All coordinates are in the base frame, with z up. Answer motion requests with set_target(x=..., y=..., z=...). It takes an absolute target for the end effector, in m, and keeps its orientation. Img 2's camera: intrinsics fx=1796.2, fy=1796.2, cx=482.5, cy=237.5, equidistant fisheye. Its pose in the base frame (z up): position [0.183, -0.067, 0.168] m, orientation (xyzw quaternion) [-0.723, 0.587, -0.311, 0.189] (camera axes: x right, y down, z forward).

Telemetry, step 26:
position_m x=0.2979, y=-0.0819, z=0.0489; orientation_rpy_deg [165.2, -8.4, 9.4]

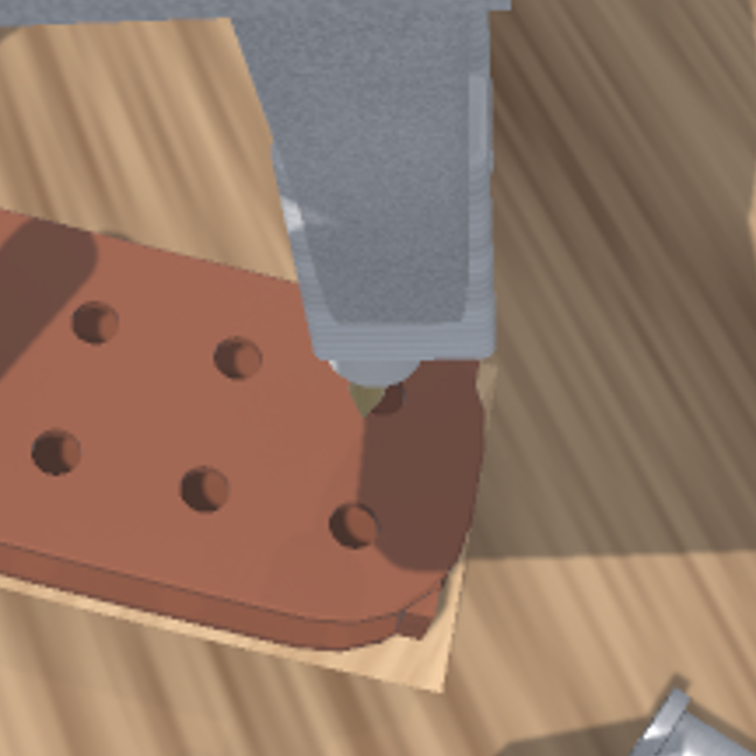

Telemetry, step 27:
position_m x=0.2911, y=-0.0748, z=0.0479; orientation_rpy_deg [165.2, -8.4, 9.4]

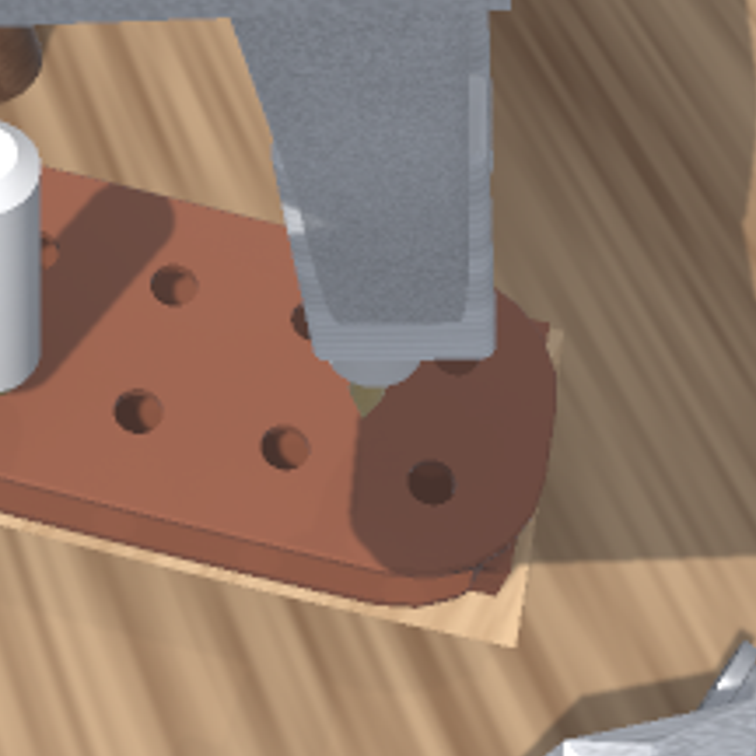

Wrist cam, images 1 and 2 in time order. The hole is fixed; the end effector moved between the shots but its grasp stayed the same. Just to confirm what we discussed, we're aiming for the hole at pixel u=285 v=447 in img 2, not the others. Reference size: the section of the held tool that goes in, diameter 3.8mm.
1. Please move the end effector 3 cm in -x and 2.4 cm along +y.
set_target(x=0.2611, y=-0.0508, z=0.0479)
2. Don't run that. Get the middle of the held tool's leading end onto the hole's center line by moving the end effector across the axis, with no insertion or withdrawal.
set_target(x=0.2863, y=-0.0676, z=0.0472)
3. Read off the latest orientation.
[165.2, -8.4, 9.4]
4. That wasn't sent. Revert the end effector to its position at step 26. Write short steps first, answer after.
Now at x=0.2911, y=-0.0748, z=0.0479
Move by x=0.0068, y=-0.0071, z=0.0010
x: 0.2911 + 0.0068 = 0.2979
y: -0.0748 - 0.0071 = -0.0819
z: 0.0479 + 0.0010 = 0.0489
Answer: set_target(x=0.2979, y=-0.0819, z=0.0489)
